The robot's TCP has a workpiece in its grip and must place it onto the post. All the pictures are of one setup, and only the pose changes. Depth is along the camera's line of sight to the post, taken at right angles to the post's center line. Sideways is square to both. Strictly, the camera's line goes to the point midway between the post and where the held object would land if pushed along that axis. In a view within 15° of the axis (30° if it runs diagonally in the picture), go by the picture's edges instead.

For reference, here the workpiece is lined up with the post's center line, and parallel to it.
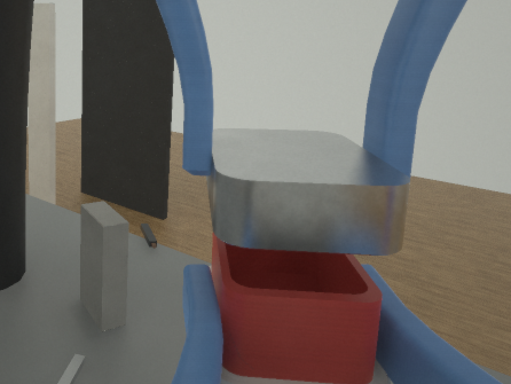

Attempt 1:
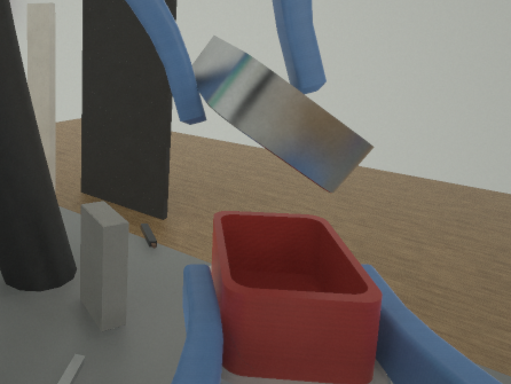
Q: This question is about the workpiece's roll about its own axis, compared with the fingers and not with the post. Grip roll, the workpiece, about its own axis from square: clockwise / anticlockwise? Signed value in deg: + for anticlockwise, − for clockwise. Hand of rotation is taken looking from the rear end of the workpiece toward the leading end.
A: 8
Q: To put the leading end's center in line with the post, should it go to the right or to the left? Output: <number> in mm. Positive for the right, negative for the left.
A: 11.0
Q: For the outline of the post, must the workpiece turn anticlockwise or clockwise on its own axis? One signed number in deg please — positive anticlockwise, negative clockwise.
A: -9
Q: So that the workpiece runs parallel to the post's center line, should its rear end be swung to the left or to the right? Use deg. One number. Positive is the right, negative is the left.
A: -34
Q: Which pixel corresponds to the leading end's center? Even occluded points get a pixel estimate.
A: [249, 124]

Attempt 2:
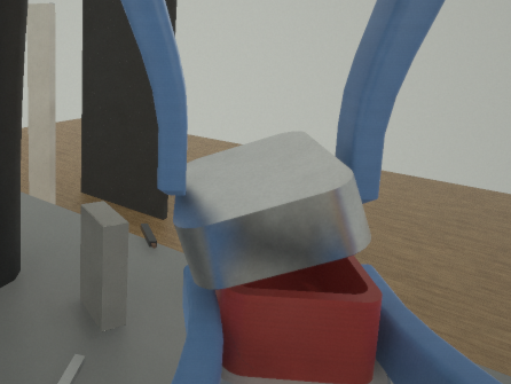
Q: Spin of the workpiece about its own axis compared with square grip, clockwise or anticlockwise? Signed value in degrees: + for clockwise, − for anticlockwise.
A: 0
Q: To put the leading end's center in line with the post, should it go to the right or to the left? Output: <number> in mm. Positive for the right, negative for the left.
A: 5.1
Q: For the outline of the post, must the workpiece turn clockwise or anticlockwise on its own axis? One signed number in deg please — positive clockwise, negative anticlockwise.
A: 0
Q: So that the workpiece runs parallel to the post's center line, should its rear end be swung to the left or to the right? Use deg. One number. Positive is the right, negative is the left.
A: 19
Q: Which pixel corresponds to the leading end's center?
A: [264, 221]

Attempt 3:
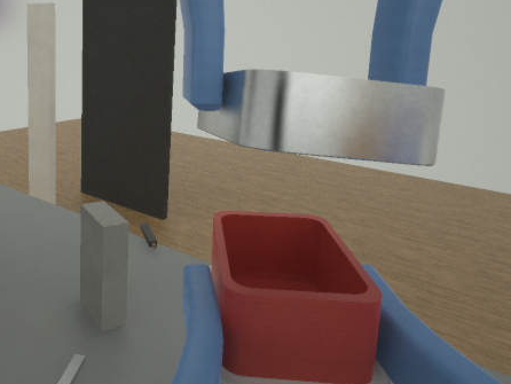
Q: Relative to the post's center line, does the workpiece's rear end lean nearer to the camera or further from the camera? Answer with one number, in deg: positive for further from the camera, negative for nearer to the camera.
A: 8
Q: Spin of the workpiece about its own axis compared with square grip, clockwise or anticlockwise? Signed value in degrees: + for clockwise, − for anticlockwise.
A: 0
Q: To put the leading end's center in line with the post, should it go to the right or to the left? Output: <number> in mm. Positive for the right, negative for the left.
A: -0.8
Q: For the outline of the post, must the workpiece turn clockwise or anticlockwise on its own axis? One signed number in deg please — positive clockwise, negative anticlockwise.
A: 10
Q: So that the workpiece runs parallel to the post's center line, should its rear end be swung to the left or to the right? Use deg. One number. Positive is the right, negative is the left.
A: -3
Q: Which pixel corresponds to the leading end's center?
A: [293, 142]

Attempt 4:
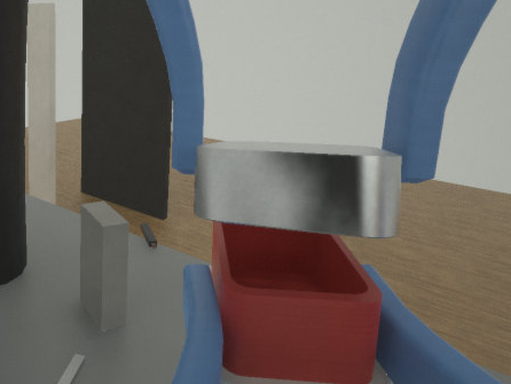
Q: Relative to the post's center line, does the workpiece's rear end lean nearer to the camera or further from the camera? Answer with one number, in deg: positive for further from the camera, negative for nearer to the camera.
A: 11
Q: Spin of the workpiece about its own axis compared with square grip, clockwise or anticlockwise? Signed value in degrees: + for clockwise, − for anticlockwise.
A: 16
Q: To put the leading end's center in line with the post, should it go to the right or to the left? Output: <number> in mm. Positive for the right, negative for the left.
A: -1.9
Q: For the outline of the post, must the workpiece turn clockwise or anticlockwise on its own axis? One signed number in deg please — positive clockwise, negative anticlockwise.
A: -16
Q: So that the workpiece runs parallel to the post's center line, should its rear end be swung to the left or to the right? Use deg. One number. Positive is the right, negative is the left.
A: 2
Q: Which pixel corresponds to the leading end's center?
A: [293, 206]

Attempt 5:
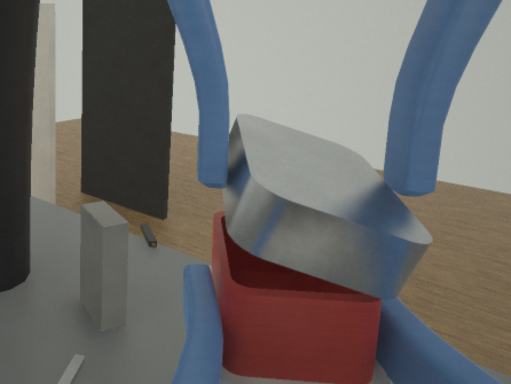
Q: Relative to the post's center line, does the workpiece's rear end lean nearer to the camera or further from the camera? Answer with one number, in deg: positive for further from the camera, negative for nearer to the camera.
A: -4
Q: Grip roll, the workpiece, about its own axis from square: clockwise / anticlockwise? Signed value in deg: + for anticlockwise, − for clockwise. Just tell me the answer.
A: -1
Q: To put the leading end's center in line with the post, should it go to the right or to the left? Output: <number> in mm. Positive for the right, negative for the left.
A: -2.1
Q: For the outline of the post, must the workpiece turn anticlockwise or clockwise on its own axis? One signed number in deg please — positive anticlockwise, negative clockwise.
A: 0
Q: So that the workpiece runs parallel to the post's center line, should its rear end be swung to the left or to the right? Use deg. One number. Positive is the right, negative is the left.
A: -19
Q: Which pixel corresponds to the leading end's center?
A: [293, 213]

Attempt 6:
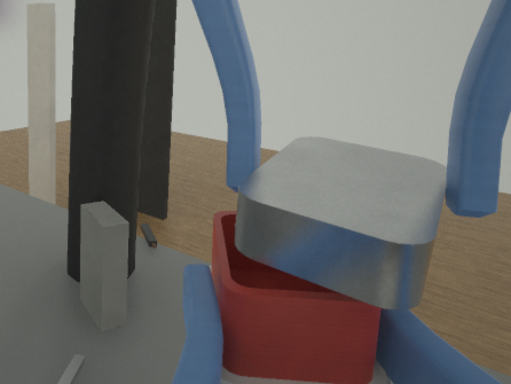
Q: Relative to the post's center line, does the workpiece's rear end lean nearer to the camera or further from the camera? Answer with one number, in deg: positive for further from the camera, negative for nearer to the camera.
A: -6
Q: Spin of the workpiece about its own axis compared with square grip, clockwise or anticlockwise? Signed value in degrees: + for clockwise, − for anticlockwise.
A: 14
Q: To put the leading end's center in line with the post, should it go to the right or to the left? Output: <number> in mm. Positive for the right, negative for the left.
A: -13.9
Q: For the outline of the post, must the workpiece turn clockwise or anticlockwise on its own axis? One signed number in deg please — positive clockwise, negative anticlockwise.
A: -31
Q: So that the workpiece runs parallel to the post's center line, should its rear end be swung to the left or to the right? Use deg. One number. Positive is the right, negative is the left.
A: -2
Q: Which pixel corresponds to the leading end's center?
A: [340, 229]

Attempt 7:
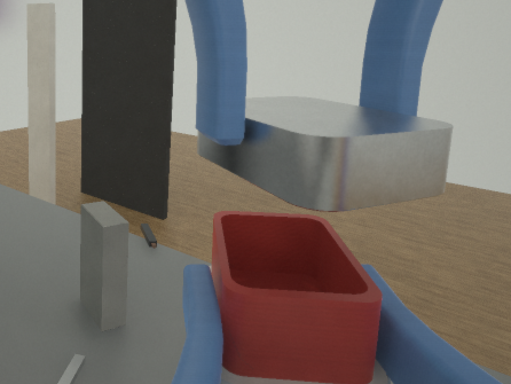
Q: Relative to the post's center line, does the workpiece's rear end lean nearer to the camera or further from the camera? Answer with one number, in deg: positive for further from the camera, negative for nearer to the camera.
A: 0
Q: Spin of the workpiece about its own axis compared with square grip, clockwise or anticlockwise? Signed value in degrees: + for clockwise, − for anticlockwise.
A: -5
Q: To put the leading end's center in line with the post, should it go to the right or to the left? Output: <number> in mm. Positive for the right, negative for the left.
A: -3.7
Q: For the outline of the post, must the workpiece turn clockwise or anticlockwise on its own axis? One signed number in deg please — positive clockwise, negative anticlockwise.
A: 26
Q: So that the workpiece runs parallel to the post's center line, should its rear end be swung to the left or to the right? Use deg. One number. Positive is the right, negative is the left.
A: 0
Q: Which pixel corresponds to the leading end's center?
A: [303, 168]
